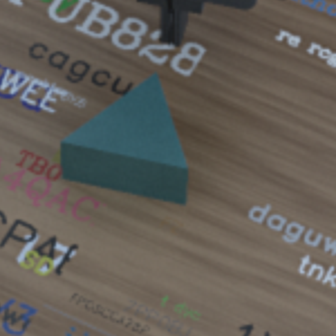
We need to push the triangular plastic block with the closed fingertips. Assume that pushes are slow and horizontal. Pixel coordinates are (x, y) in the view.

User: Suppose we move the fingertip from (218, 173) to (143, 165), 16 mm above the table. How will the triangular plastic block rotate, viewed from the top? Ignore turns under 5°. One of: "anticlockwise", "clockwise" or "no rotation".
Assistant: clockwise
